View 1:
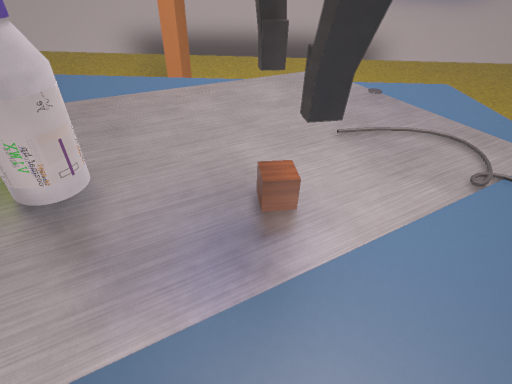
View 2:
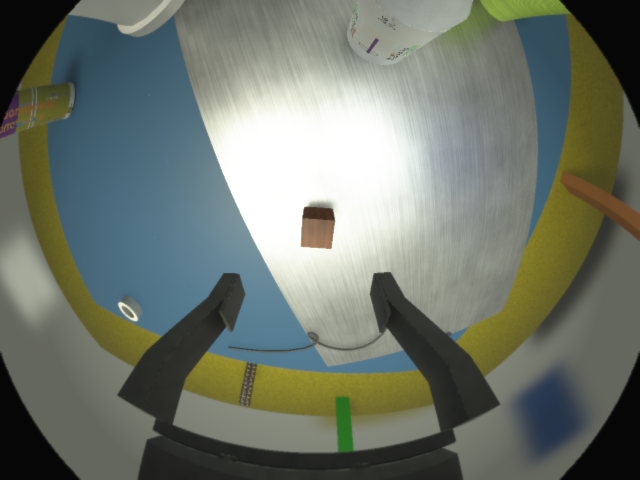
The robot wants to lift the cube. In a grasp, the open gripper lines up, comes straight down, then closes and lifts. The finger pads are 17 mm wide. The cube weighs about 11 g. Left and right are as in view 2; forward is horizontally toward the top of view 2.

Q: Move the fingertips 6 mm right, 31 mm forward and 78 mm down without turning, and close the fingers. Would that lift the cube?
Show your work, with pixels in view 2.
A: Open fingertips: (271, 193) and (362, 192)
Their height above the table: 8 mm
Way in: clear.
Between the pads: nothing. They close 7 mm to the side of it.
Answer: No.
